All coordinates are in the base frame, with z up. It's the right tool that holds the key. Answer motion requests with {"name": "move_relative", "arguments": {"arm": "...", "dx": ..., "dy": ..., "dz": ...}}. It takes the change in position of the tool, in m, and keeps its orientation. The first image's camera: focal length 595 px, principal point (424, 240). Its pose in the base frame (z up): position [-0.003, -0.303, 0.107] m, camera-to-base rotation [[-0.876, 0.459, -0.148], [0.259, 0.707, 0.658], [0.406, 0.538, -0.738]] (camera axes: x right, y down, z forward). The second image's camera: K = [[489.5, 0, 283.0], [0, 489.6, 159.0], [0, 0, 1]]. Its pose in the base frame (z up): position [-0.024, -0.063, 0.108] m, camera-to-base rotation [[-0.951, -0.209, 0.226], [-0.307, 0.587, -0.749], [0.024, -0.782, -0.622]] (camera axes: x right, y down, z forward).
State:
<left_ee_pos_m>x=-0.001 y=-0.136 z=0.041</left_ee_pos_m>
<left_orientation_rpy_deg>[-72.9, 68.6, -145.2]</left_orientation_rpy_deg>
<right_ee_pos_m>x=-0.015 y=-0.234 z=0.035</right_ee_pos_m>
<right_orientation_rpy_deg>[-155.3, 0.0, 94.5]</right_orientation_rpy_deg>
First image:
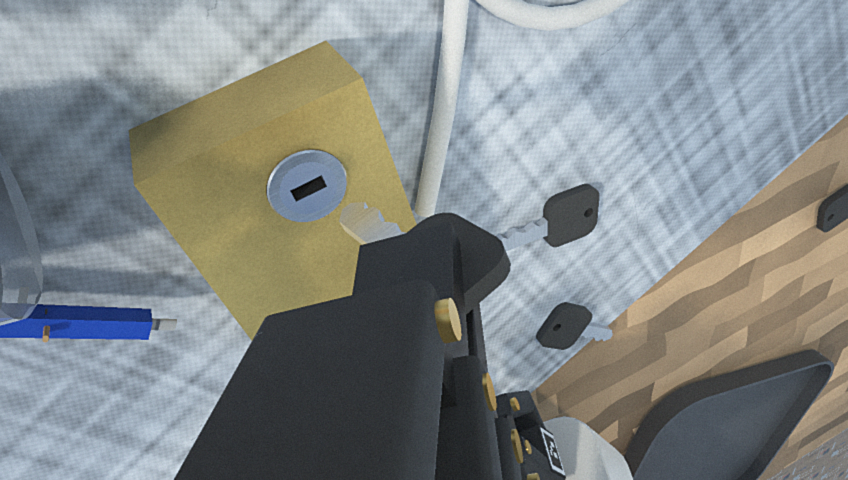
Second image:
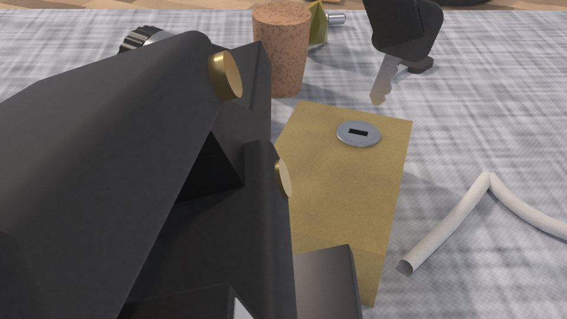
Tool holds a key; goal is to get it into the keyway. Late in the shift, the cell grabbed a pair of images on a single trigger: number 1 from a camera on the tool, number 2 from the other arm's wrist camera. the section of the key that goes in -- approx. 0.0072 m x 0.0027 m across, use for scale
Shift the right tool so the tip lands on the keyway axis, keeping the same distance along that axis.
{"name": "move_relative", "arguments": {"arm": "right", "dx": 0.005, "dy": 0.000, "dz": 0.000}}

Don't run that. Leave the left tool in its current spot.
{"name": "move_relative", "arguments": {"arm": "left", "dx": 0.000, "dy": 0.000, "dz": 0.000}}
